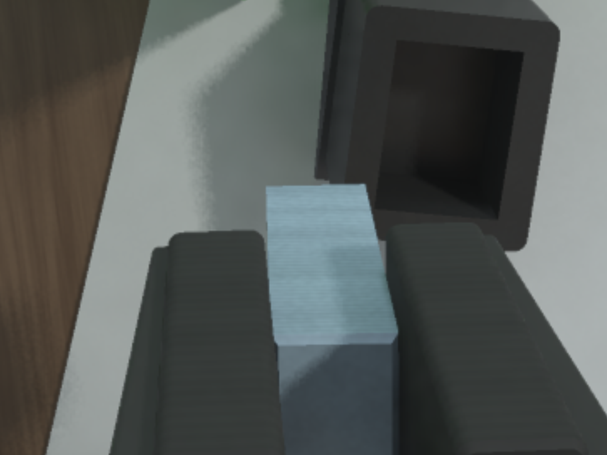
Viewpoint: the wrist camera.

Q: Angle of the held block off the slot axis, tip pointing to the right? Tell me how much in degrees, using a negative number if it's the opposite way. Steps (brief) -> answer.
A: Tip at (316, 258)
30 mm back along its center line: (334, 420)
If it were straight, that would be at (344, 422)
The difference has a component of 8.7 px to the left
At about 11.92 px/mm, that's 8.7 / 11.92 = 0.7 mm
Its tail end leans asin(0.7 / 30) = 1° that way, so its tip points to the right
So: 1

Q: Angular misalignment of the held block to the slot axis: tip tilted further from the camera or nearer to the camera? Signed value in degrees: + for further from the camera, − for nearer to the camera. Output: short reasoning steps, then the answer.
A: Tip at (316, 258)
30 mm back along its center line: (334, 420)
If it were straight, that would be at (344, 422)
The difference has a component of 4.1 px nearer to the camera
At about 10.78 px/mm, that's 4.1 / 10.78 = 0.4 mm
Its tail end leans asin(0.4 / 30) = 1° that way, so its tip points further from the camera
So: 1

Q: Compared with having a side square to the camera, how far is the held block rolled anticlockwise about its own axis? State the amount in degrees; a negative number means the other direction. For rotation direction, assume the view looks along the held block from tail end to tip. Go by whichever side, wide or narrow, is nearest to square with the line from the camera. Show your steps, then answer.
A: Across its tip, its midline runs from (273, 259) to (359, 257)
Square to the camera, that would run from (273, 262) to (358, 253)
So it's rolled about 5° clockwise
So: -5

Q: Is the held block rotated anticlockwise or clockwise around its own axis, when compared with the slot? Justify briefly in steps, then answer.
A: Across its tip, its midline runs from (273, 259) to (359, 257)
Matched to the slot, that would run from (273, 254) to (358, 262)
So it's rolled about 7° anticlockwise
So: anticlockwise

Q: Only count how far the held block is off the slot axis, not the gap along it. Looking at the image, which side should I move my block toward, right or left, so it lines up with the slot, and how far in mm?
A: Right, 19.4 mm

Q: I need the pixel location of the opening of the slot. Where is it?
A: (448, 131)

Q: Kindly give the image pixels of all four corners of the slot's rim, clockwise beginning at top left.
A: (396, 39), (524, 51), (498, 220), (373, 209)

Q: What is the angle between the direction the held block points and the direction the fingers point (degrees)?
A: 2

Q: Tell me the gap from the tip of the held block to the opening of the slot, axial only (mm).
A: 29.7

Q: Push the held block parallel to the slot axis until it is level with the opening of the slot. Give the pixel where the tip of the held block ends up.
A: (298, 154)
